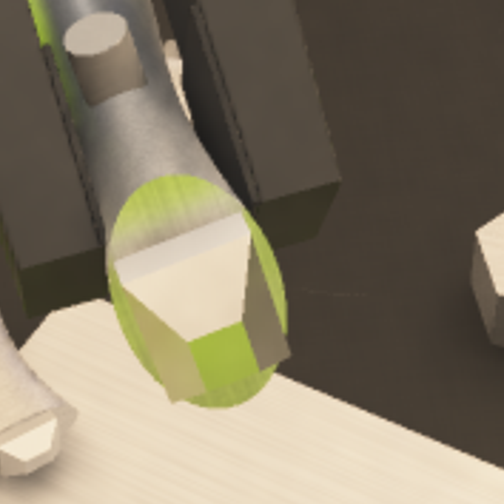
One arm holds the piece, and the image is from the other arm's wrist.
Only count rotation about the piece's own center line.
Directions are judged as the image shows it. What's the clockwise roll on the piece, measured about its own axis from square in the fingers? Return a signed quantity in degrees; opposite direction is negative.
-8
